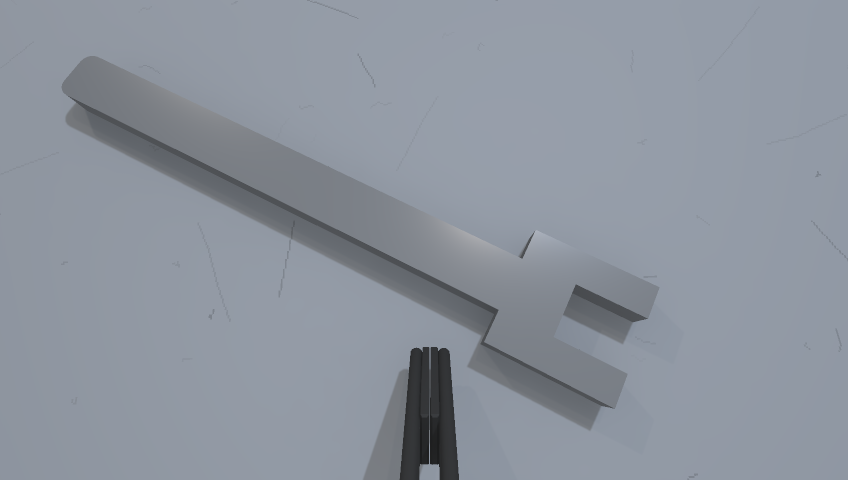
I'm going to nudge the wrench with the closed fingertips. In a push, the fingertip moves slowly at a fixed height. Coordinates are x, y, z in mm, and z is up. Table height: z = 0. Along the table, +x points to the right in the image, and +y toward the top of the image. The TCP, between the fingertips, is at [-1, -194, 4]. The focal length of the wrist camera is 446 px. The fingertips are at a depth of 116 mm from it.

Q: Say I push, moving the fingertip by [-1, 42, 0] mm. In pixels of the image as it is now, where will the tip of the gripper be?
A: [427, 216]

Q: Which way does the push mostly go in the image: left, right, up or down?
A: up

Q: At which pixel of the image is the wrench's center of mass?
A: [355, 212]

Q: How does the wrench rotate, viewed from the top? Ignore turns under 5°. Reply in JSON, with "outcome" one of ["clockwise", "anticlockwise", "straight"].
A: {"outcome": "anticlockwise"}

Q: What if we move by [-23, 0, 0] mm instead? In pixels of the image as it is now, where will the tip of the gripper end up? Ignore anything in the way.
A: [339, 369]

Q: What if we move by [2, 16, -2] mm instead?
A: [435, 307]
